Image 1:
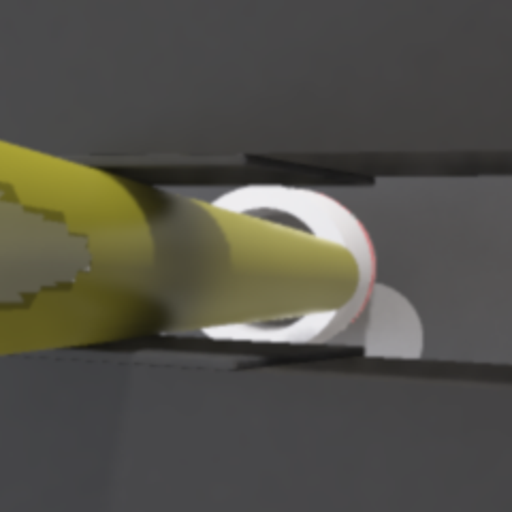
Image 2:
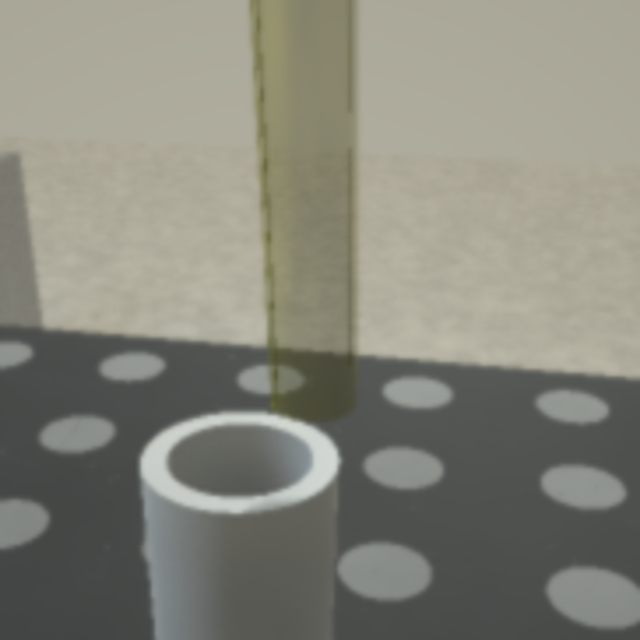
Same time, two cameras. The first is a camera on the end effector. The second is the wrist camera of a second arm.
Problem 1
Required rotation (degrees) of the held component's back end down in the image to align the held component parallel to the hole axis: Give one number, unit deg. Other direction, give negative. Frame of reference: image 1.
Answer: 1
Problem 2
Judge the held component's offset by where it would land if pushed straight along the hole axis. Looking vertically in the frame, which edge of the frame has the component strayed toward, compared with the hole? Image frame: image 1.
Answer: The bottom edge
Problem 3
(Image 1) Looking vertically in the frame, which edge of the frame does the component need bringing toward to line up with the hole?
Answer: The top edge
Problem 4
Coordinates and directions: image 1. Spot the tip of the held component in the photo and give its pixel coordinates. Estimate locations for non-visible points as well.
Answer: [322, 276]
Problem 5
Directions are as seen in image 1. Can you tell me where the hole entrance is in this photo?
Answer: [262, 270]
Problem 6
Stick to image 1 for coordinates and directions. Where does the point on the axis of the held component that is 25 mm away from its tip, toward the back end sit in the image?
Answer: [300, 274]
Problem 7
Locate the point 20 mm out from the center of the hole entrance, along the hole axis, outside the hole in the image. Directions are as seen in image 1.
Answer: [247, 270]
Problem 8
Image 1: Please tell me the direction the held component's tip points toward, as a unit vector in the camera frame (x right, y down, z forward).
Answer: [0.30, -0.10, 0.95]
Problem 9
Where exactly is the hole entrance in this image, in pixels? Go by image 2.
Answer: [240, 458]
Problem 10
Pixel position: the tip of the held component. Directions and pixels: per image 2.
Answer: [314, 403]
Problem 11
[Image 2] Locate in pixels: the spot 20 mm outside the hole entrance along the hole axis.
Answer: [236, 308]
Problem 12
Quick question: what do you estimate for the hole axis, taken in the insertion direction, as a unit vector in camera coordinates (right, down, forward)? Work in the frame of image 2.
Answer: [0.00, 0.86, 0.51]
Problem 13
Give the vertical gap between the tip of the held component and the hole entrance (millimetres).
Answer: 8.8
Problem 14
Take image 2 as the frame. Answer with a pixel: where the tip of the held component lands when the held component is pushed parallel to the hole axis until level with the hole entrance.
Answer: [313, 466]
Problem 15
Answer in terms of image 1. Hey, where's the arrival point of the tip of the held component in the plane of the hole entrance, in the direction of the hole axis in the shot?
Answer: [325, 276]
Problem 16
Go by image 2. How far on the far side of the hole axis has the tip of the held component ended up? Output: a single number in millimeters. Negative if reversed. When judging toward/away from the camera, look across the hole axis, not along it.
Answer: -2.0
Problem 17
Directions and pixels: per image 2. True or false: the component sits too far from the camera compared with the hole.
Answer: False
